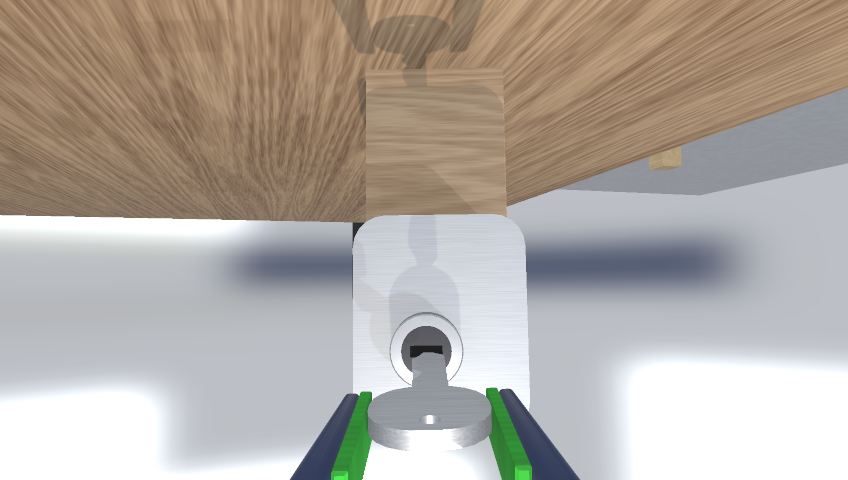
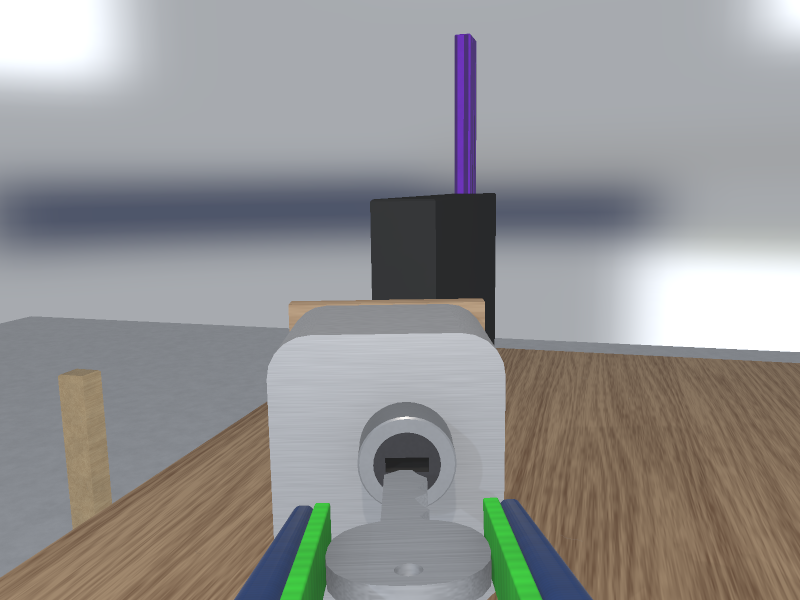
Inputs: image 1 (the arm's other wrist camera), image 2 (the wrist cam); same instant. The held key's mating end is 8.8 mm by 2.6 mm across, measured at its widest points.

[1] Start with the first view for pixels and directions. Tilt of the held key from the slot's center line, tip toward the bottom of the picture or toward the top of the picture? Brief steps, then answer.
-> Tip at (427, 357)
50 mm back along its center line: (430, 431)
If it were straight, that would be at (427, 396)
The difference has a component of 35.5 px toward the bottom of the picture
At about 5.69 px/mm, that's 35.5 / 5.69 = 6.2 mm
Its back end leans asin(6.2 / 50) = 7° that way, so its tip points toward the top of the picture
Answer: up
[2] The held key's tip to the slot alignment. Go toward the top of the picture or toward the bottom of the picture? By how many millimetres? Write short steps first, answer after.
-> Tip at (427, 357), slot at (426, 351)
Gap along the axis ≈ 7.5 mm
Pushed straight in, it lands at (427, 353)
Its miss has a component of 2.3 px toward the bottom of the picture
Scale that way ≈ 3.48 px/mm
Offset = 2.3 / 3.48 = 0.7 mm
Answer: up, 0.7 mm
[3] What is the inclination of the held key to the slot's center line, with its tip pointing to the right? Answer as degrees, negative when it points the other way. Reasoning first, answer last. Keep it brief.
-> Tip at (427, 357)
50 mm back along its center line: (430, 431)
If it were straight, that would be at (427, 396)
The difference has a component of 2.9 px to the right
At about 5.55 px/mm, that's 2.9 / 5.55 = 0.5 mm
Its back end leans asin(0.5 / 50) = 1° that way, so its tip points to the left
Answer: -1
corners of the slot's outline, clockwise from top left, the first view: (410, 345), (442, 345), (442, 357), (410, 357)
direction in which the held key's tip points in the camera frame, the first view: [0.00, -0.04, 1.00]
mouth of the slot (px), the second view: (407, 464)
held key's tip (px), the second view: (405, 476)
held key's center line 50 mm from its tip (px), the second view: (409, 585)
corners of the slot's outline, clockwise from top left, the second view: (385, 458), (428, 457), (428, 471), (385, 472)
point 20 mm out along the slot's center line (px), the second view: (409, 507)
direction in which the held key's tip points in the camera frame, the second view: [0.00, -0.04, 1.00]
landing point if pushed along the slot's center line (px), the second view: (405, 462)
